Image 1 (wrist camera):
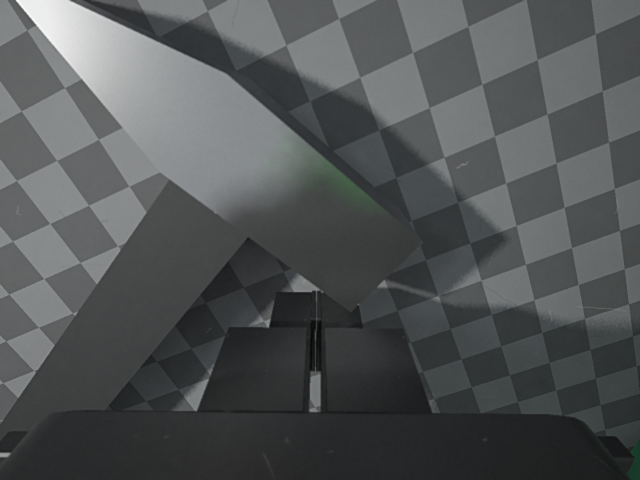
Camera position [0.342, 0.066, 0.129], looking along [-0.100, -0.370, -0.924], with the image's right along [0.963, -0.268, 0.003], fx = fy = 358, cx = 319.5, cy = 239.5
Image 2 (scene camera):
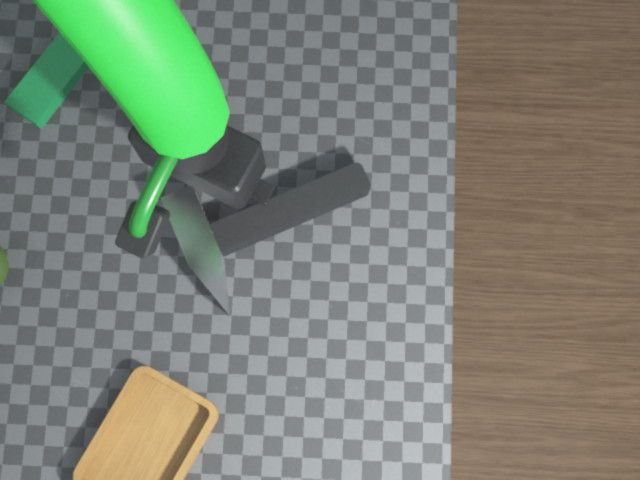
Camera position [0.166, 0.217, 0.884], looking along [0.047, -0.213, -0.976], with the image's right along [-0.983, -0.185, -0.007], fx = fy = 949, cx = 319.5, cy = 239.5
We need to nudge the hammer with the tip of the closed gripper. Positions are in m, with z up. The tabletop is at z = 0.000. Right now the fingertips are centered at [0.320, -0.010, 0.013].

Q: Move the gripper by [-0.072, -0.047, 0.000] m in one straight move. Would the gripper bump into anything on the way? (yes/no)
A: no

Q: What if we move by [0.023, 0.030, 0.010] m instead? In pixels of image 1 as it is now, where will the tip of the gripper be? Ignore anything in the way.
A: [359, 240]

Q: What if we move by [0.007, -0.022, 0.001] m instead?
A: [348, 356]
